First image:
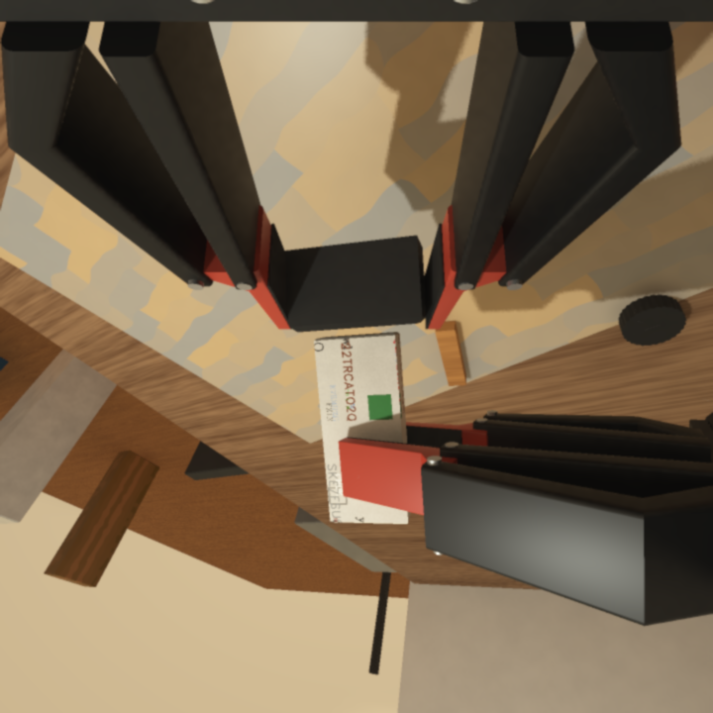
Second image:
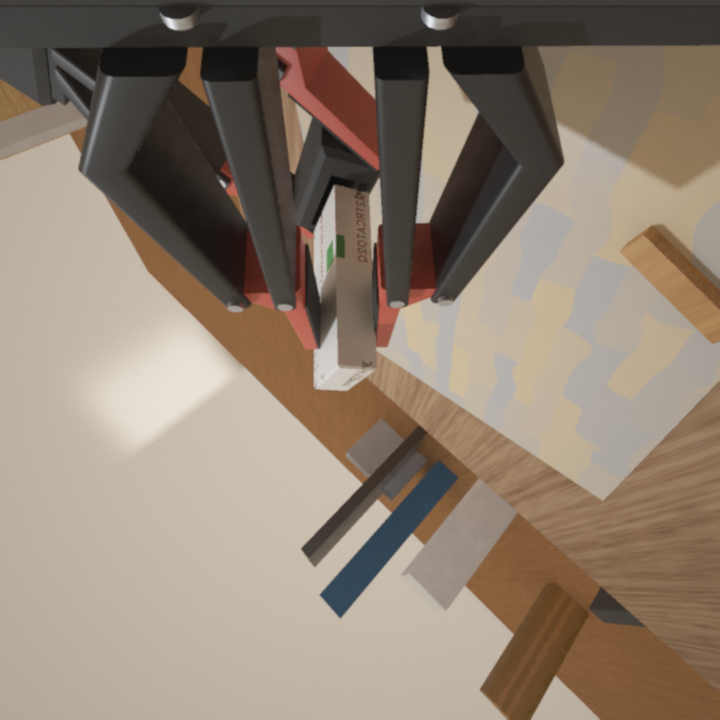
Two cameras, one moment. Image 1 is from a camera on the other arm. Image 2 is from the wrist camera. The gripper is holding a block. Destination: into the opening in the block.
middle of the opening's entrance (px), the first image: (356, 327)
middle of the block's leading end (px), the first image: (357, 335)
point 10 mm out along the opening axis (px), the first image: (358, 351)
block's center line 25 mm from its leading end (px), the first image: (362, 393)
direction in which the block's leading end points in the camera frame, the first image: [-0.08, -0.99, -0.11]
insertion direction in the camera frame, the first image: [-0.08, -0.99, -0.10]
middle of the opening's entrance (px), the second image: (337, 205)
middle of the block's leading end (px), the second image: (339, 211)
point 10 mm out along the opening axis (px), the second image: (337, 224)
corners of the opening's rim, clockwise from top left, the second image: (331, 175), (368, 184), (342, 230), (310, 224)
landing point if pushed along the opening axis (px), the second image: (339, 206)
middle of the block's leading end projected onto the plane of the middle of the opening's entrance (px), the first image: (357, 327)
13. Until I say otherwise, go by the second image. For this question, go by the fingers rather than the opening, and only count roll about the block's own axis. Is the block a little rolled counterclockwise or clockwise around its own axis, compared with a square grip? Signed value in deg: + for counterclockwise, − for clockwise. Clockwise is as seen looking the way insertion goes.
-20.8
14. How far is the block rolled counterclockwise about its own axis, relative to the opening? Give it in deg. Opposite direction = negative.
0.0
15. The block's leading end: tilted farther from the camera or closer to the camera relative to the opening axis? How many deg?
0.0 degrees
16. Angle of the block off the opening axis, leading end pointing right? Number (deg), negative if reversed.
0.0
